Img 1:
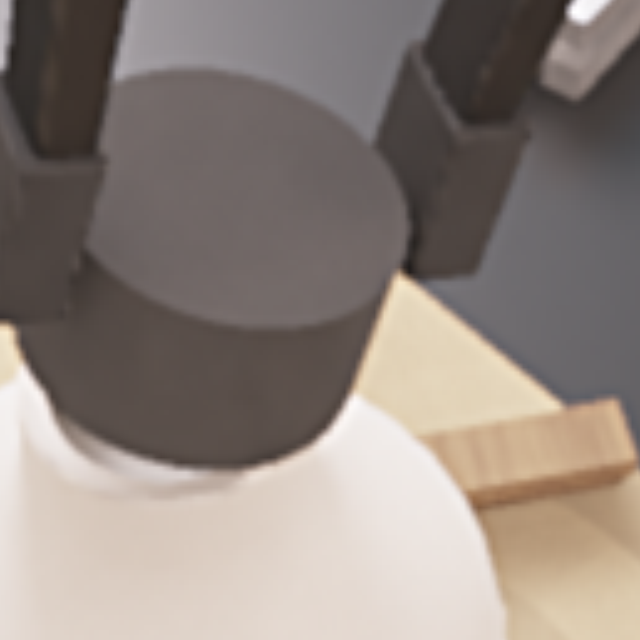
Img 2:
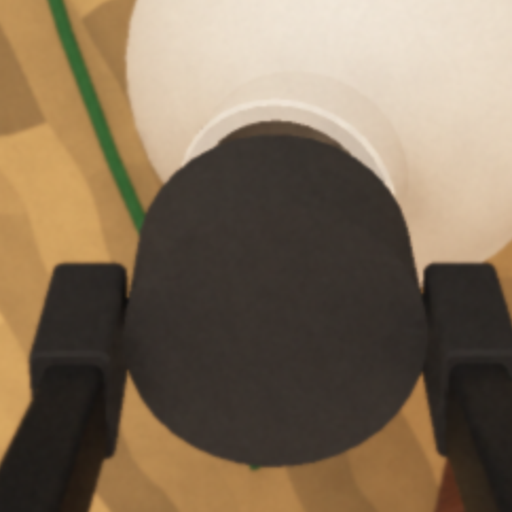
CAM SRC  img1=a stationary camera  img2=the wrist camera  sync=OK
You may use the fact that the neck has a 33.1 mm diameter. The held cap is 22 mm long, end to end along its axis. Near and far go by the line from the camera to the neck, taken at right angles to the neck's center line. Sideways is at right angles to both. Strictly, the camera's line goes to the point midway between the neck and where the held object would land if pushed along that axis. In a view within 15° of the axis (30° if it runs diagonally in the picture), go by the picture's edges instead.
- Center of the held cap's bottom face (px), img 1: (184, 337)
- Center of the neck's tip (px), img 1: (166, 381)
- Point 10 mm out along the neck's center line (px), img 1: (165, 323)
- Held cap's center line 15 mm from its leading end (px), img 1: (216, 239)
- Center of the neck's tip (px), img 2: (284, 205)
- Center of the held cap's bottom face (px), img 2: (274, 259)
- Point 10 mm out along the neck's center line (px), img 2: (268, 237)
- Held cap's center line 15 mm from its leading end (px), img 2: (275, 314)
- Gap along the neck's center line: 10.7 mm
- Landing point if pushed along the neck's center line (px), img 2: (291, 225)
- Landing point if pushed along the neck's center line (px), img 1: (184, 399)

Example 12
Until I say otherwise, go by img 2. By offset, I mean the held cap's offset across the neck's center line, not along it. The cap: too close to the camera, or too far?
Too far

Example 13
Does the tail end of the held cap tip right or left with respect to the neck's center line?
Right

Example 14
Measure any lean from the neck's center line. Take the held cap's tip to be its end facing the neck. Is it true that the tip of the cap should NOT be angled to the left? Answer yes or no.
yes

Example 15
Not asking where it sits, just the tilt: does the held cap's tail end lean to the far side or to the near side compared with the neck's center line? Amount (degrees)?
6° to the near side

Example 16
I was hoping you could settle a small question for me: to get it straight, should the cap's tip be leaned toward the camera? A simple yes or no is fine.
Yes

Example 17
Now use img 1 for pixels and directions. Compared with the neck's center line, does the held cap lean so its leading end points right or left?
Left

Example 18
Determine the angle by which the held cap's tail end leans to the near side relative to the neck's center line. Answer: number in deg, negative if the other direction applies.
-5

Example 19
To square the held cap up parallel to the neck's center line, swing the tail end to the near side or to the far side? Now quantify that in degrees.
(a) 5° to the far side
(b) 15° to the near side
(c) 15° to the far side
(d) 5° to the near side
d
